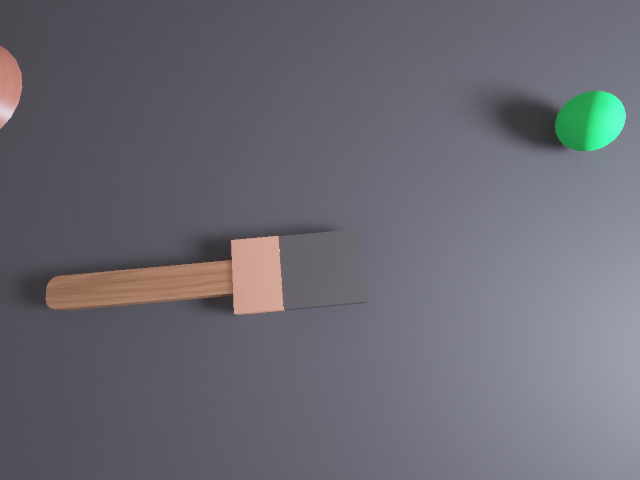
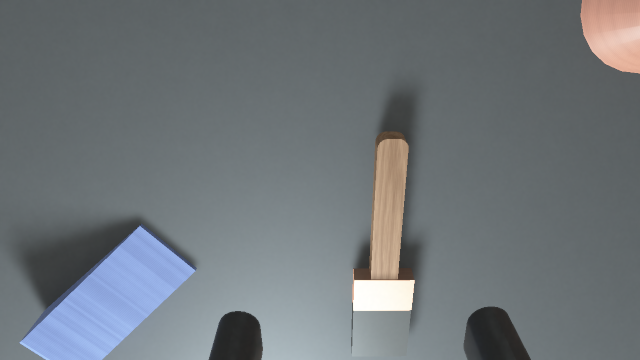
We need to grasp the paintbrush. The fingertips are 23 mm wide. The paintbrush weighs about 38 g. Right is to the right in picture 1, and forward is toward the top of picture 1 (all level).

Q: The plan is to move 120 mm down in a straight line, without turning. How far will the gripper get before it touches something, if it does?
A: All the way
